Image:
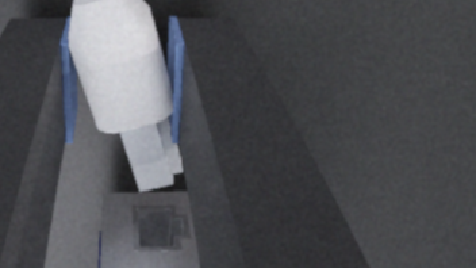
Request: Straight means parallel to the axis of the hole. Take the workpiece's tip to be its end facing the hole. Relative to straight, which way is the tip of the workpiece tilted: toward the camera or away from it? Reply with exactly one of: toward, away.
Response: away
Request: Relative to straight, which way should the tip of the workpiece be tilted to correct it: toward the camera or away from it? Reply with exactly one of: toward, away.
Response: toward
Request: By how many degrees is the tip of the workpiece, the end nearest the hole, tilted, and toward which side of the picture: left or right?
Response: 16° to the right
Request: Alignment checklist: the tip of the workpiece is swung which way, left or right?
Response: right
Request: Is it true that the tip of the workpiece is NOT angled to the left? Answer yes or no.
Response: yes
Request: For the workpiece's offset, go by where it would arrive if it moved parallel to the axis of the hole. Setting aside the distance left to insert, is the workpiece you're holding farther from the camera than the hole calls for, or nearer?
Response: Farther
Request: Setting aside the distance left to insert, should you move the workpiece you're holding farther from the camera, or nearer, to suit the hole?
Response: Nearer
